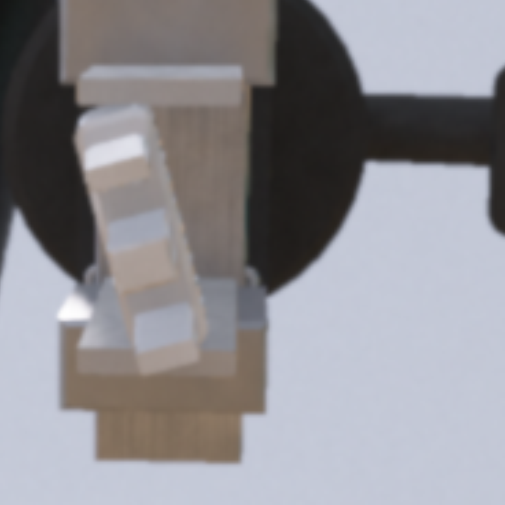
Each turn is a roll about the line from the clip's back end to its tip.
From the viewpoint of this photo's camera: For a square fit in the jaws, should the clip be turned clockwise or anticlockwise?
Clockwise
